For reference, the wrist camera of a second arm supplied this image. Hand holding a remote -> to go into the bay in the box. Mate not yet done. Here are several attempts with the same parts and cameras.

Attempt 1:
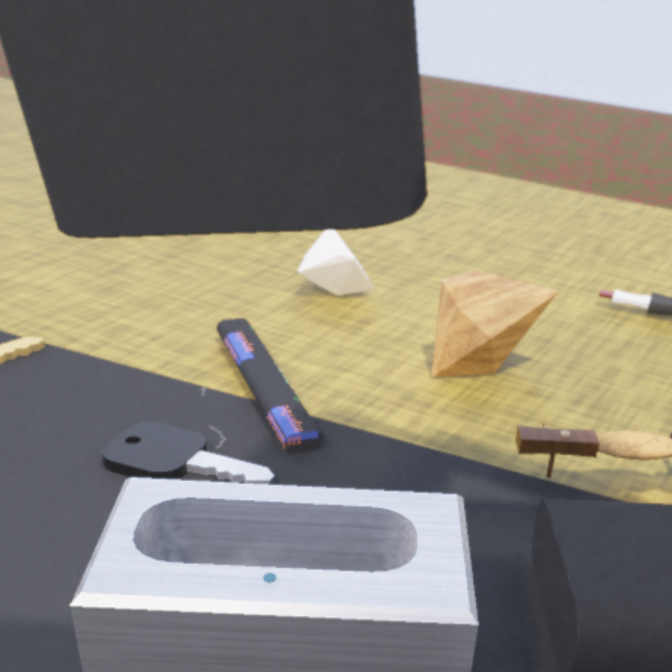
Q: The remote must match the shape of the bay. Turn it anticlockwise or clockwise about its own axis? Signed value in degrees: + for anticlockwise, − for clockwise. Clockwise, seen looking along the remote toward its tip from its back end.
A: 11
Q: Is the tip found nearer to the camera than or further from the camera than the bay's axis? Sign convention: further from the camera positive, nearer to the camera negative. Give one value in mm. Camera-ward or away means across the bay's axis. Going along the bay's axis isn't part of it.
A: -8.1
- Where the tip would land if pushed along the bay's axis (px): (252,563)
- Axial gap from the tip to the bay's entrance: 53.4 mm

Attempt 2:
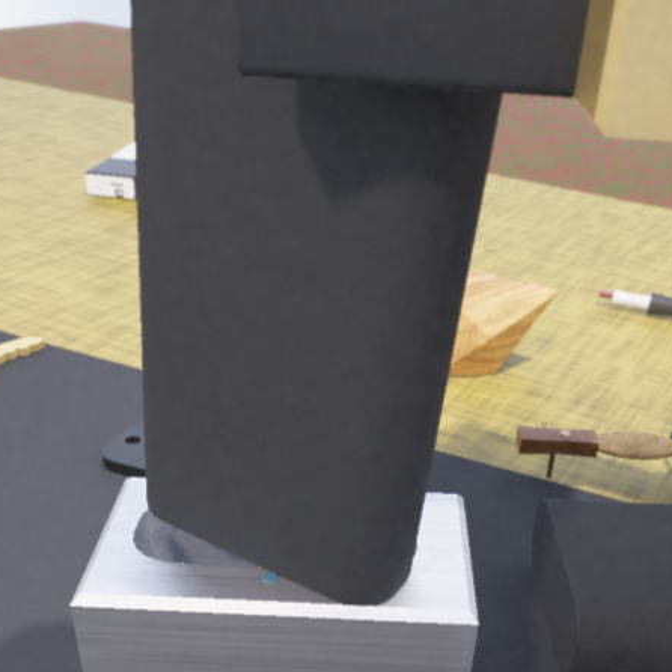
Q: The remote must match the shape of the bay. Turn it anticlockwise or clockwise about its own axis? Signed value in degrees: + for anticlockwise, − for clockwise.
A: 28
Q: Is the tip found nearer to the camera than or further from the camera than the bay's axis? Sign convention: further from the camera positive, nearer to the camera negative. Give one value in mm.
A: -2.5
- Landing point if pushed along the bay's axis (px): (276,542)
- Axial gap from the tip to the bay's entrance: 1.8 mm

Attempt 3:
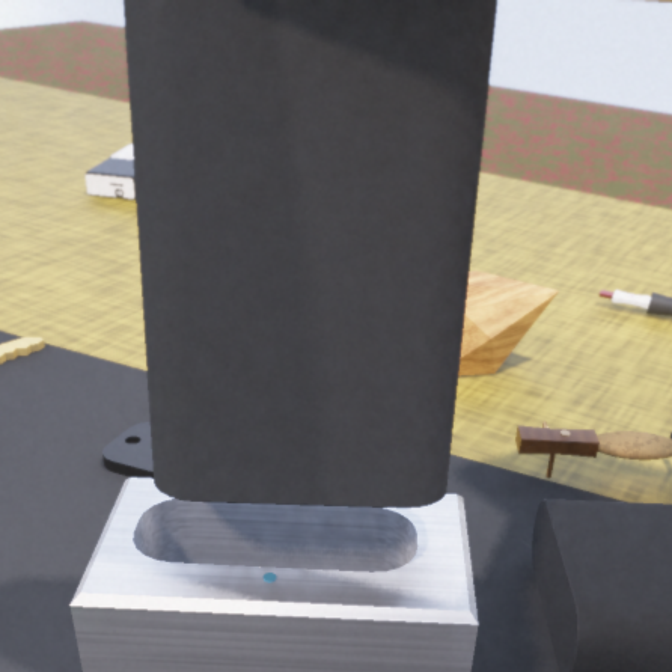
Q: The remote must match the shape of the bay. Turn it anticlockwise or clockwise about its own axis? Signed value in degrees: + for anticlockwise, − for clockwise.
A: -3
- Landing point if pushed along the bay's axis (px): (302,533)
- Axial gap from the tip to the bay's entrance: 10.1 mm

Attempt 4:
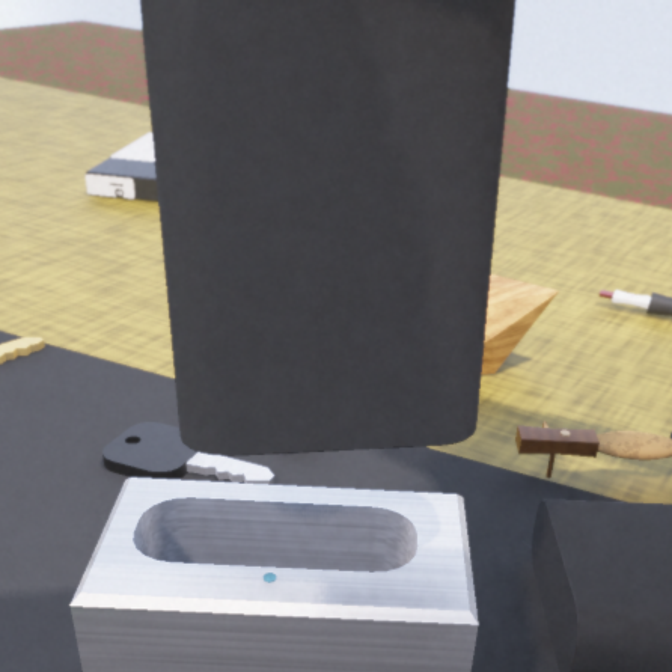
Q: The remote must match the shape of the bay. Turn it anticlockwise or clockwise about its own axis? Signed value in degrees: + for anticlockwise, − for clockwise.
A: -10
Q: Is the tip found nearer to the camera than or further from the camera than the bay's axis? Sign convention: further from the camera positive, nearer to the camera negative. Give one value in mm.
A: 2.5
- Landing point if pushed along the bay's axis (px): (327,524)
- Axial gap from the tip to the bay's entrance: 18.4 mm

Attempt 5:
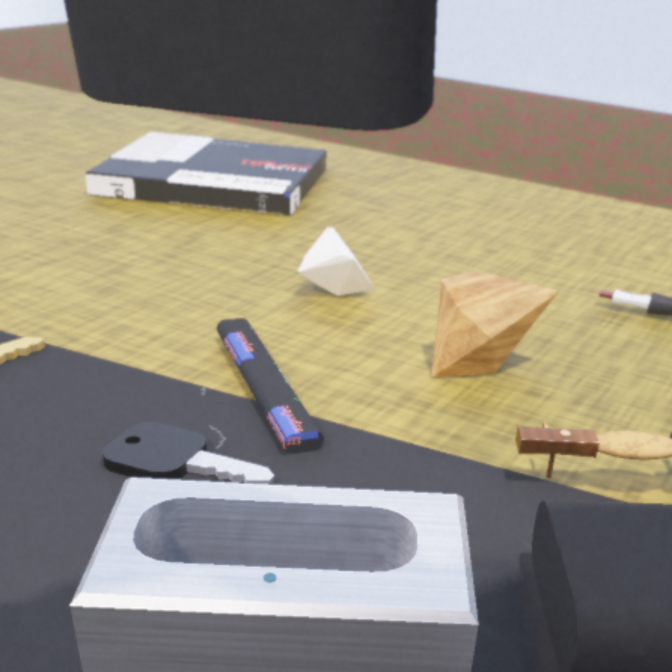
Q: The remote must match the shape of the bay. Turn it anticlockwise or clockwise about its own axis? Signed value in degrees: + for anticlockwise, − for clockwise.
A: 15
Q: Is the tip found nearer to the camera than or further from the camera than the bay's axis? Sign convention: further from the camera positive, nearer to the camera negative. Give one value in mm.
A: 6.3
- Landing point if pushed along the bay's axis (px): (265,511)
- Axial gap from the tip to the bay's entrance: 63.7 mm

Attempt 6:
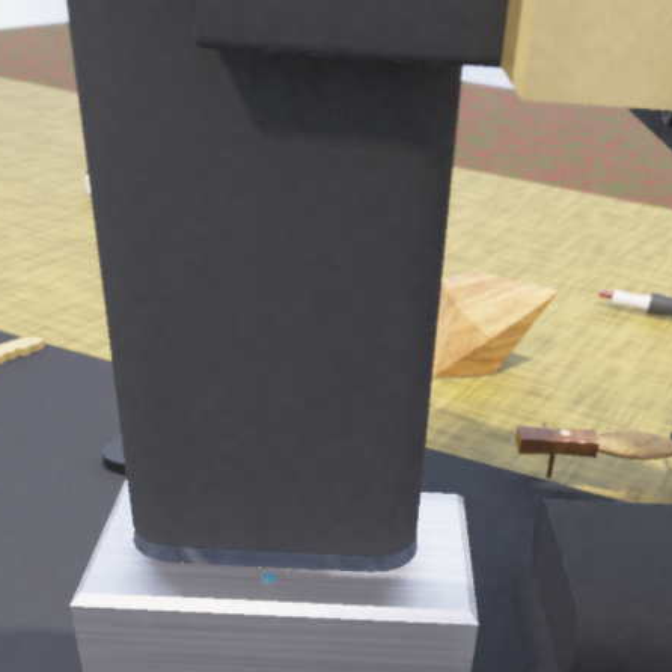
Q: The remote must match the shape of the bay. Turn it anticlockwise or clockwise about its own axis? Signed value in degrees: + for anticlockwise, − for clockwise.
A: 0
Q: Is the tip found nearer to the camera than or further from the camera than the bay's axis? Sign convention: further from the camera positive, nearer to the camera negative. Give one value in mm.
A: 0.0
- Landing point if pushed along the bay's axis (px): (277,533)
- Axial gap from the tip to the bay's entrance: 2.5 mm

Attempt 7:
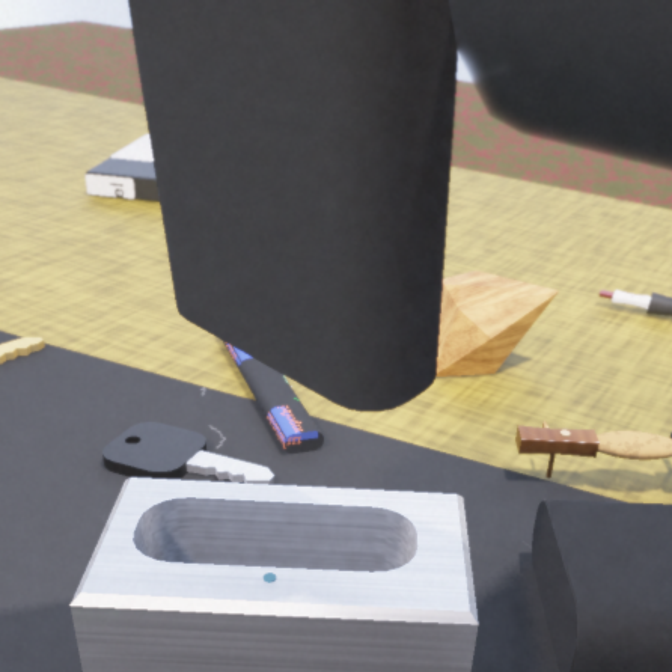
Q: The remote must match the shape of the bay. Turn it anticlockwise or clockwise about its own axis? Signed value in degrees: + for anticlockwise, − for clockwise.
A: 41
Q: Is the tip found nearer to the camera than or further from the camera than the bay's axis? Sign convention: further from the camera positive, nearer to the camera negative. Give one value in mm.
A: 6.1
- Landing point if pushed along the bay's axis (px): (300,512)
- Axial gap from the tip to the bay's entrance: 31.3 mm
